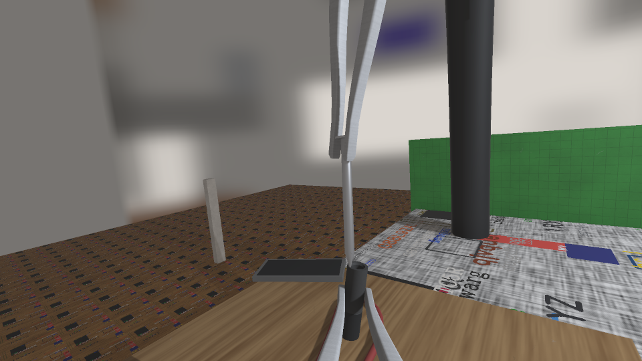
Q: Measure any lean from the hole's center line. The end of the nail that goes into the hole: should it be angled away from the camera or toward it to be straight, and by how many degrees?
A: Away from the camera, 8°
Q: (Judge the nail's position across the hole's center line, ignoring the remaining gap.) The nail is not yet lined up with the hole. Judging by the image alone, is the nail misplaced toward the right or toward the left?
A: Toward the left
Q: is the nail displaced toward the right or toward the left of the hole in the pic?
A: toward the left
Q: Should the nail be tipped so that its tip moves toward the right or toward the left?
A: Its tip should move toward the left.
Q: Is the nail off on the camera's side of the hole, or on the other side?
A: the camera's side
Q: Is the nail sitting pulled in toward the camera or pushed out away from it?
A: Pulled in toward the camera, 4.1 mm.
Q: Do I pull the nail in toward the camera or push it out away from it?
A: Push it out away from the camera, 4.1 mm.
